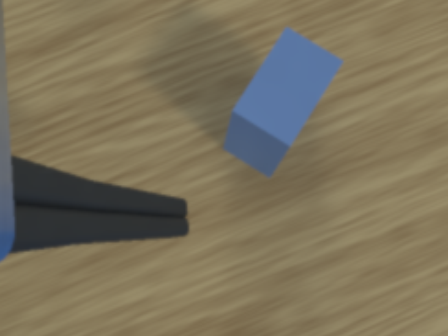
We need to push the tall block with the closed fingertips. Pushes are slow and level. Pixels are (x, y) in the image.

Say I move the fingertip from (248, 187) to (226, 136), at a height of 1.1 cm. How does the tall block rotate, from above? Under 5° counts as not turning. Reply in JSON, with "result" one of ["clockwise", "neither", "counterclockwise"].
{"result": "clockwise"}
